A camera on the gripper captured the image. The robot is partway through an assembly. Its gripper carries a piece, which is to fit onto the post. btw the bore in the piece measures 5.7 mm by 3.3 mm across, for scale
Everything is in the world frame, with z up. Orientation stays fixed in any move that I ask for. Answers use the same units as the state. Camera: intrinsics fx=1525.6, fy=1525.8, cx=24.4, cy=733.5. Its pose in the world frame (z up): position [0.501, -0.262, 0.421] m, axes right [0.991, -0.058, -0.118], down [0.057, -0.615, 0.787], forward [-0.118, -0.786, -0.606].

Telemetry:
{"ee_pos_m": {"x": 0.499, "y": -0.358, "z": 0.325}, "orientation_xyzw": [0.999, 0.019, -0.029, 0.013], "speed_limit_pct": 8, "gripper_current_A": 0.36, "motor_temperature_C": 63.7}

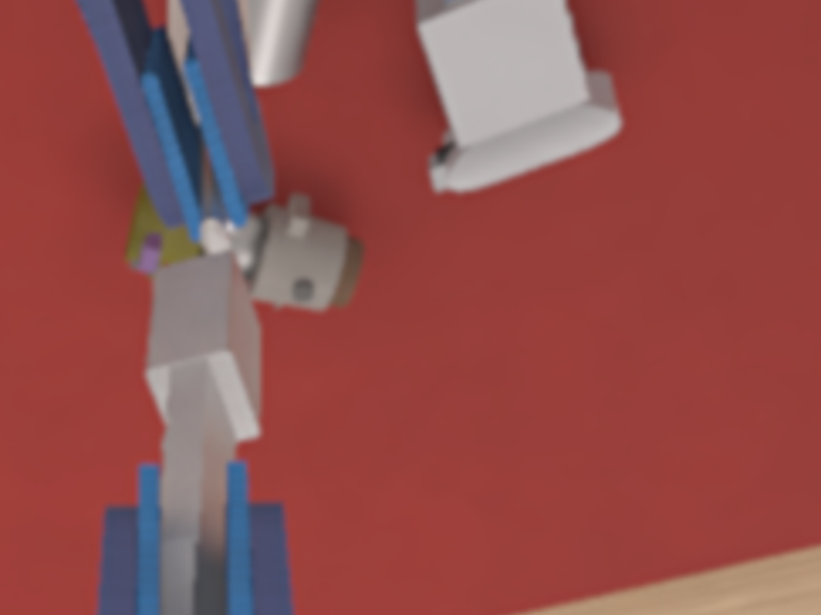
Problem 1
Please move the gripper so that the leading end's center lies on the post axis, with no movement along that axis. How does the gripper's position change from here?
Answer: {"x": 0.001, "y": -0.001, "z": 0.000}

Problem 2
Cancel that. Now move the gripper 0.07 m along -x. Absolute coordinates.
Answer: {"x": 0.429, "y": -0.358, "z": 0.325}
